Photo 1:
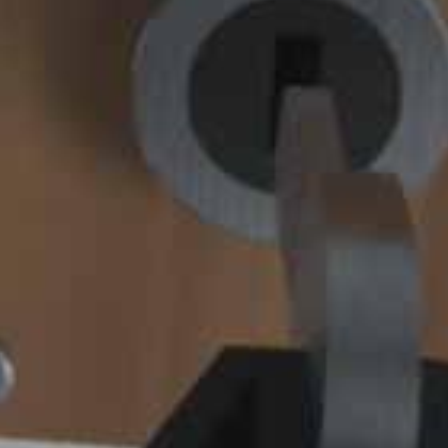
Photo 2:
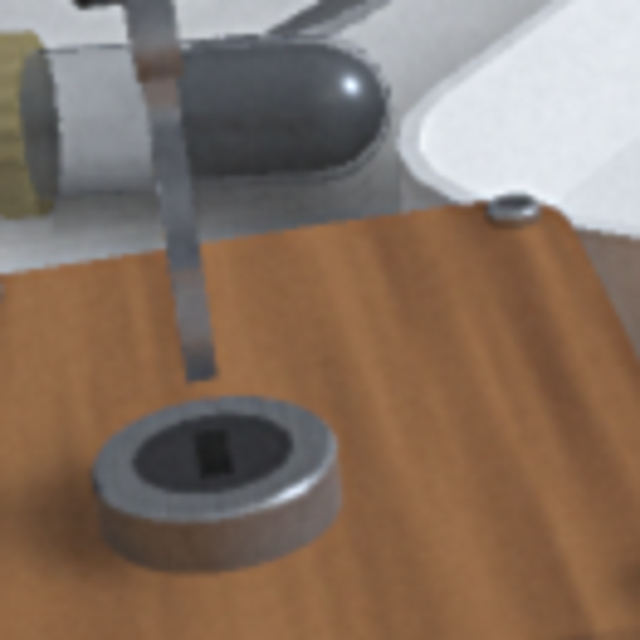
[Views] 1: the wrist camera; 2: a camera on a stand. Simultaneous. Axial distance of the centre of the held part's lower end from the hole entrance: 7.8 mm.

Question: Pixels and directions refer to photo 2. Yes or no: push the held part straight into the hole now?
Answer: Yes. It's lined up and straight, so guide it straight in.
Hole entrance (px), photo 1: (294, 95)
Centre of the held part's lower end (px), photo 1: (299, 134)
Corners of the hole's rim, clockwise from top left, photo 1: (277, 33), (322, 37), (310, 156), (266, 153)
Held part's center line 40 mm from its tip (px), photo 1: (342, 430)
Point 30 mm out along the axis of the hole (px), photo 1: (318, 279)
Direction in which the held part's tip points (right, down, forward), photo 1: [0.04, -0.29, 0.96]
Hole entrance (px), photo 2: (213, 453)
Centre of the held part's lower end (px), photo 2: (201, 374)
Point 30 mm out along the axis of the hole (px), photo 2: (166, 137)
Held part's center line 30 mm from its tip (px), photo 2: (153, 48)
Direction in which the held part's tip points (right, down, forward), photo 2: [0.08, 0.89, 0.45]
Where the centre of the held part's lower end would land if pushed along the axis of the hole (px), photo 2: (212, 453)
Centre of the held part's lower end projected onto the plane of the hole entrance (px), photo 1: (294, 94)
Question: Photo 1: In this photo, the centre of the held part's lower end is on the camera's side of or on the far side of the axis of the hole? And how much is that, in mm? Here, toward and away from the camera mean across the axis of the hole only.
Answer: Camera's side, 0.1 mm
